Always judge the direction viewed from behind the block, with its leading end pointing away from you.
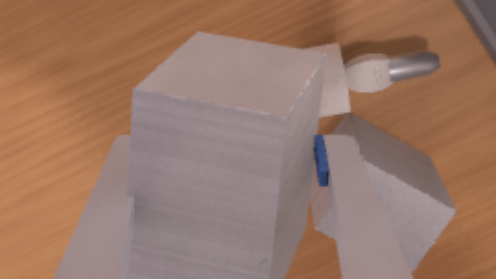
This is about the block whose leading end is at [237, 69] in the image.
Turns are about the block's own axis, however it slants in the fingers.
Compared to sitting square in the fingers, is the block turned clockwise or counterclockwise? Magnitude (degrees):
16° counterclockwise
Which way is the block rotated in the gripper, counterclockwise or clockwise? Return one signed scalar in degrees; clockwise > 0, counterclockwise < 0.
-16
